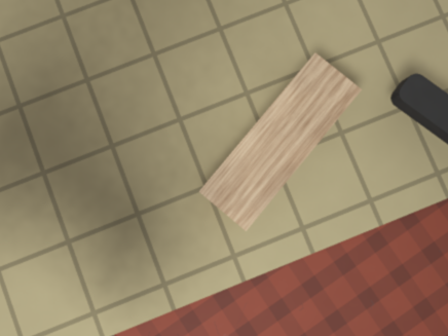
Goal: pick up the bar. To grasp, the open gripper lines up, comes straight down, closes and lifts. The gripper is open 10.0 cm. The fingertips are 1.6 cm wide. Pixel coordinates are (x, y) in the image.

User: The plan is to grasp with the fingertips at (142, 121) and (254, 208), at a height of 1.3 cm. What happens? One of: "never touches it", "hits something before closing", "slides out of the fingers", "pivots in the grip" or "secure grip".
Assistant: hits something before closing
